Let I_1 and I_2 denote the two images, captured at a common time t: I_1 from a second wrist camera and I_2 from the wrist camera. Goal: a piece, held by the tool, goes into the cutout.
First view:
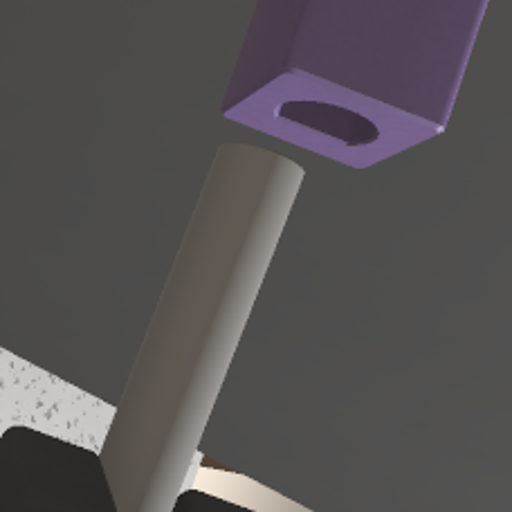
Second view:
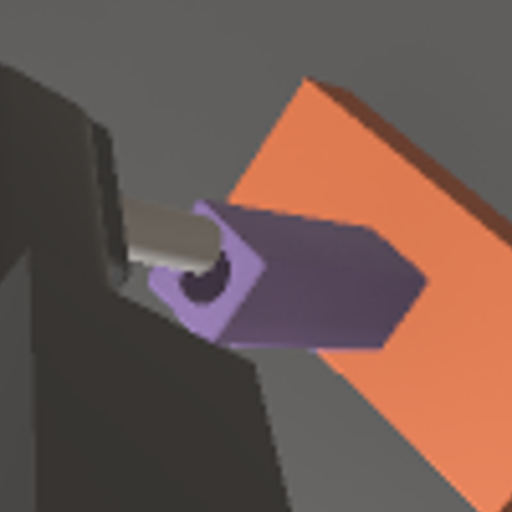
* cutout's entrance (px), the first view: [325, 123]
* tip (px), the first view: [262, 158]
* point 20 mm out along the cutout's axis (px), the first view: [254, 332]
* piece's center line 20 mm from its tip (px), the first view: [179, 369]
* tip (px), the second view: [201, 244]
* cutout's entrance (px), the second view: [203, 271]
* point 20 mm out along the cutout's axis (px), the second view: [110, 261]
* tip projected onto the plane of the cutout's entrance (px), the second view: [224, 247]
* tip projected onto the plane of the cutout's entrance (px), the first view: [281, 102]
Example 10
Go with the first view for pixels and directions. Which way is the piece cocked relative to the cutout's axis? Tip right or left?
right
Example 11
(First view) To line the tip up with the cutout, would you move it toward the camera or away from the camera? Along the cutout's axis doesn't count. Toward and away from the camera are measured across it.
away
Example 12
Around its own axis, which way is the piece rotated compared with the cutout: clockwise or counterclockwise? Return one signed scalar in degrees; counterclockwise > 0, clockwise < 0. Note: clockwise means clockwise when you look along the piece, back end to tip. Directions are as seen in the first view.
-6
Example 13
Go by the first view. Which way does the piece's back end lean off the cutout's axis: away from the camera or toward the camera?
away
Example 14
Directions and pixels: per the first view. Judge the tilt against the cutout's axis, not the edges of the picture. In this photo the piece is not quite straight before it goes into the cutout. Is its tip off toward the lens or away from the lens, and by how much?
Toward the lens, 4°
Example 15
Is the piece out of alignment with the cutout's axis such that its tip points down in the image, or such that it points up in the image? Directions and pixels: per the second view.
down
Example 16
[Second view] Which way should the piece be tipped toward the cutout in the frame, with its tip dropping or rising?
rising
